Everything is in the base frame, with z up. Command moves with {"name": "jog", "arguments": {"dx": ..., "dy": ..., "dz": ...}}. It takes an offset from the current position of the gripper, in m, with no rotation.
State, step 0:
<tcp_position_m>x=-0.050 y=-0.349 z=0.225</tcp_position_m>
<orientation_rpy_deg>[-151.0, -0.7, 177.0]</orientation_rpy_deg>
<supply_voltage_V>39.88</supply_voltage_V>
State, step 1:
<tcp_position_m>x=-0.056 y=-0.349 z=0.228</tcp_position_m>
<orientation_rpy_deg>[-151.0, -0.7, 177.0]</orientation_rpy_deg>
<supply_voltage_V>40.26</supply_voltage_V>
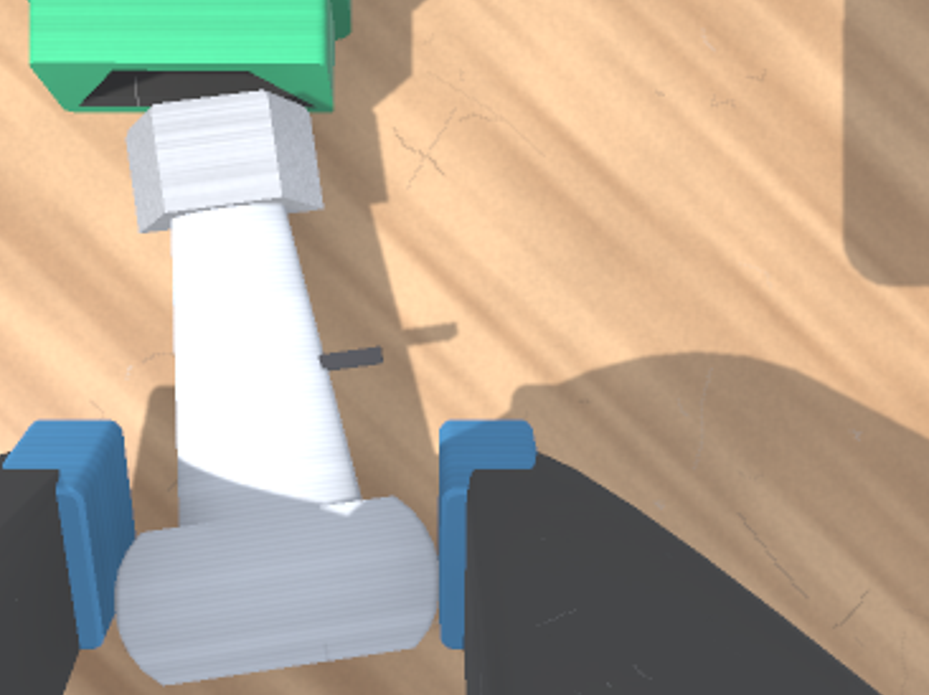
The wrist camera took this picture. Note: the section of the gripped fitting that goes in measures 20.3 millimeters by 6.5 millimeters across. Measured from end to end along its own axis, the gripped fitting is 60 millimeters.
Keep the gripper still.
{"name": "jog", "arguments": {"dx": 0.000, "dy": 0.000, "dz": 0.000}}

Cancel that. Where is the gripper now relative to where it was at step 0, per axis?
x=-0.006 y=0.000 z=0.003
